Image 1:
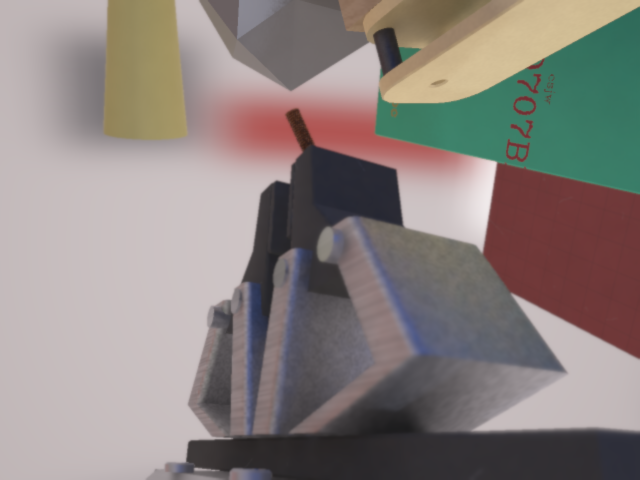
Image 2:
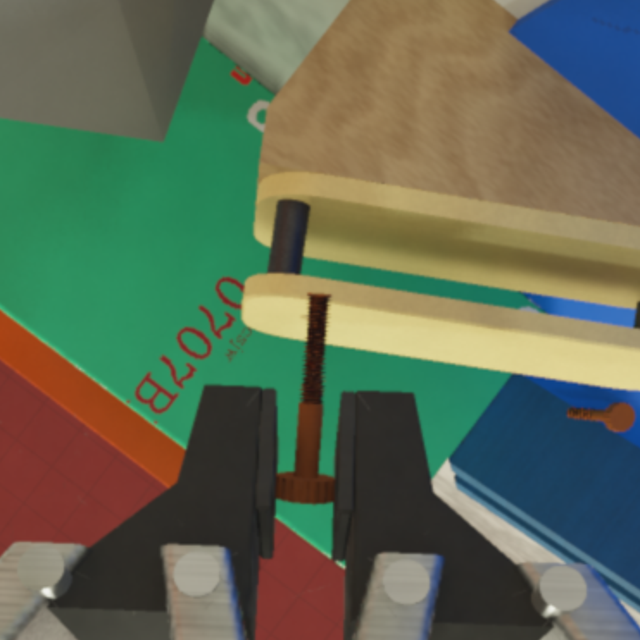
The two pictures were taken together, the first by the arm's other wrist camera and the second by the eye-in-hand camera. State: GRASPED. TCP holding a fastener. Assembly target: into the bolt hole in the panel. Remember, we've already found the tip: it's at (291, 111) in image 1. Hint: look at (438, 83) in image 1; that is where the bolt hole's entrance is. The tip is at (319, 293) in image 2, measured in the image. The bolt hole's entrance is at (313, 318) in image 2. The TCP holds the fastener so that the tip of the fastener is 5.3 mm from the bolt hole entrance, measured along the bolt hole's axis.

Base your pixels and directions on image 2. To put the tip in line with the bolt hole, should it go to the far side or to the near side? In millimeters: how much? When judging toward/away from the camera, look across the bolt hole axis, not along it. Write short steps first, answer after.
Image 2: tip at (319, 293), bolt hole at (313, 318)
Image 1: tip at (291, 111), bolt hole at (438, 83)
Let g be the gap along the axis, d the offset away from image 2's camera, and s the offset to the right in image 2
s ≈ 0.3 mm
In image 2 it looks -2.8 mm out along the axis: 0.98 g + 0.2 d = -2.8
In image 1 it looks -26.9 mm across the axis (right is positive): 0.69 d + 0.73 s = -26.9
Solving: g = 5.2 mm, d = -39.3 mm
=> Far side, 39.3 mm

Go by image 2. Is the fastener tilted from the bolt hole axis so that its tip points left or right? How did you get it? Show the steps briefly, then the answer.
Tip at (319, 293)
20 mm back along its center line: (306, 468)
If it were straight, that would be at (294, 468)
The difference has a component of 11.9 px right
At about 8.7 px/mm, that's 11.9 / 8.7 = 1.4 mm
Its rear end leans asin(1.4 / 20) = 4° that way, so its tip points left
=> Left

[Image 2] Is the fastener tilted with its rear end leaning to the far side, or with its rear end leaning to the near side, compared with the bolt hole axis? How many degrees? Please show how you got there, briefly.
If it were straight, the fastener would be seen about 77° from end-on
It's seen about 88° from end-on
Its rear end leans 88 - 77 = 11° to the far side, so its tip points to the near side
=> Far side, 11°

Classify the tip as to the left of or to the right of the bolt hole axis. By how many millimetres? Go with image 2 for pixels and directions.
Right, 0.3 mm

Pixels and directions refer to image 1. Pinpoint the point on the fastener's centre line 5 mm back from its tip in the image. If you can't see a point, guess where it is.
(302, 135)

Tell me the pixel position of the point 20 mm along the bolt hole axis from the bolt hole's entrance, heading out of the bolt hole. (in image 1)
(461, 169)

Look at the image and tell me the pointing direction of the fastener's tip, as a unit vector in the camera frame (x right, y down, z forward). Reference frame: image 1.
[-0.42, -0.91, 0.05]

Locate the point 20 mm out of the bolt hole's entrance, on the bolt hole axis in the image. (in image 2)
(295, 446)

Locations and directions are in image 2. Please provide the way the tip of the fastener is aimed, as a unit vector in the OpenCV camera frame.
[0.07, -0.98, -0.19]

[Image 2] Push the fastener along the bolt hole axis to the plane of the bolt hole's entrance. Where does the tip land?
(326, 247)

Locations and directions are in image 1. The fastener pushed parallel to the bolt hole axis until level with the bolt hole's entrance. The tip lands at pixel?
(285, 84)

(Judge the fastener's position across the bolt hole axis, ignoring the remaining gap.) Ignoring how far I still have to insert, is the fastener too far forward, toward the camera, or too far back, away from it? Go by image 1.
It's too far forward.

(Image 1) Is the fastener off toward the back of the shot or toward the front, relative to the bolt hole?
Toward the front

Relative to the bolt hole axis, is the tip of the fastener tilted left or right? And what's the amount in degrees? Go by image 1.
Left, 11°

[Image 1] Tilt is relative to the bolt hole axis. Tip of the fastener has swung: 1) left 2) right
1
